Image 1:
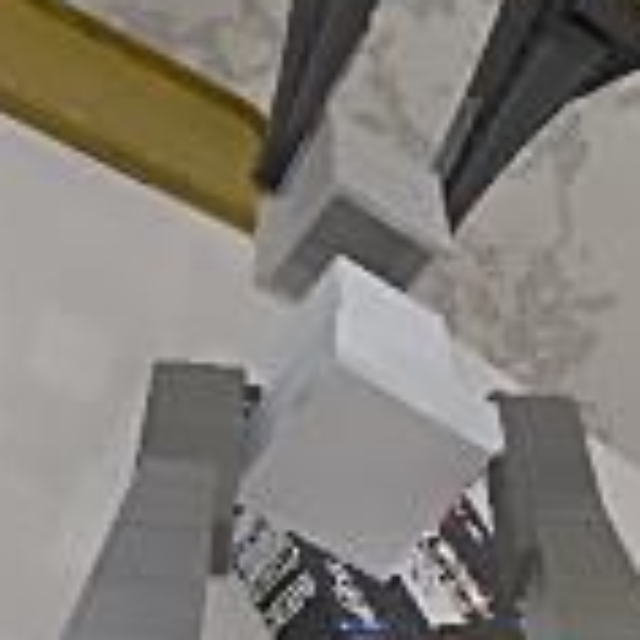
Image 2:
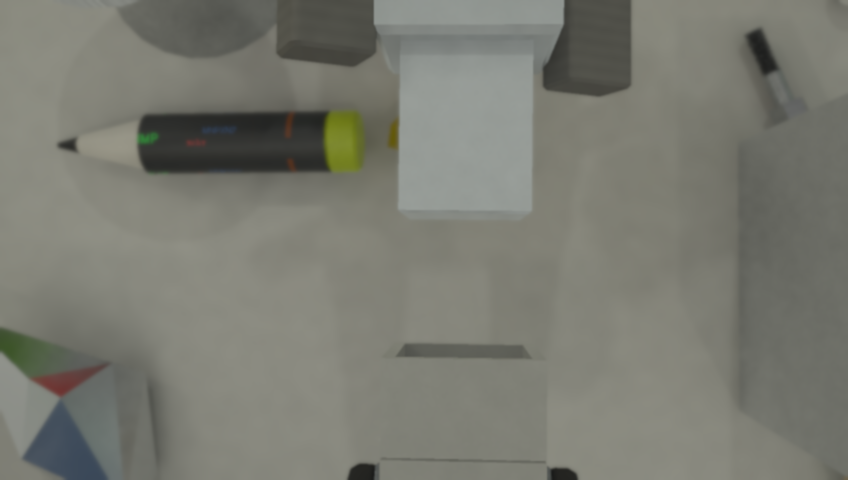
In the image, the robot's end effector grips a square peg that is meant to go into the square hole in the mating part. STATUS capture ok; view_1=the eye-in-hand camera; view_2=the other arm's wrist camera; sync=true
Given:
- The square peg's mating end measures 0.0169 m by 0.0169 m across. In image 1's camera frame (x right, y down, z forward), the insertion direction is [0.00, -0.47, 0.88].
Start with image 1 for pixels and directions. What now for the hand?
It's lined up and straight, so slide it straight in.

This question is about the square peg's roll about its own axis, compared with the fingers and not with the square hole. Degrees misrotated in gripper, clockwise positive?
+28°
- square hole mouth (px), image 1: x=351, y=268
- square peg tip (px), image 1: x=354, y=332
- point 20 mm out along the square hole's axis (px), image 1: x=355, y=339
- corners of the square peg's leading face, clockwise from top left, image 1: x=339, y=253, x=444, y=318, x=369, y=407, x=266, y=346
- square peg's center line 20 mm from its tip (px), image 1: x=358, y=415
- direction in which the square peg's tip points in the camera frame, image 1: [0.00, -0.46, 0.89]
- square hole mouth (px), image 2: x=463, y=350
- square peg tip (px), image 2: x=464, y=216
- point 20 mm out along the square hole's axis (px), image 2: x=464, y=203
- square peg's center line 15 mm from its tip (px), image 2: x=465, y=107
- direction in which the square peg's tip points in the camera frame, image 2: [-0.01, 1.00, -0.02]
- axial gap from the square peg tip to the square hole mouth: 0.018 m
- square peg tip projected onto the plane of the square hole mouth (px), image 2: x=463, y=350
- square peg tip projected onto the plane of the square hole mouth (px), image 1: x=351, y=268

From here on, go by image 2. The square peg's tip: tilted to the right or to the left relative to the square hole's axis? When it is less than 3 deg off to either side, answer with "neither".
neither
